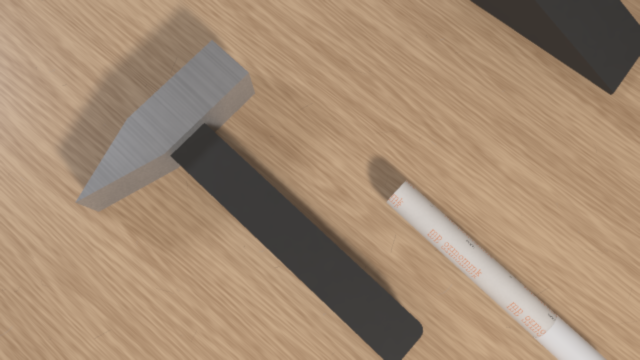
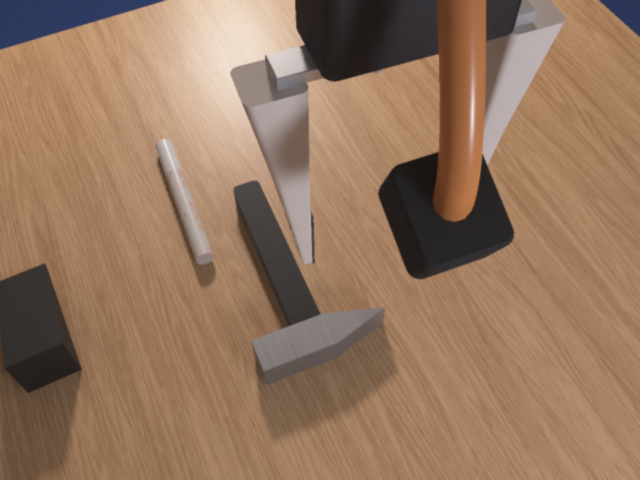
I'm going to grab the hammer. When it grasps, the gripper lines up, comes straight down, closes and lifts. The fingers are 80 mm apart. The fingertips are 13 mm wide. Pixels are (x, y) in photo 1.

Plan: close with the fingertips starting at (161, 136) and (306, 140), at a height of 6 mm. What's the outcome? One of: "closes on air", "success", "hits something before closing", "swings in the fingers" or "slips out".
hits something before closing
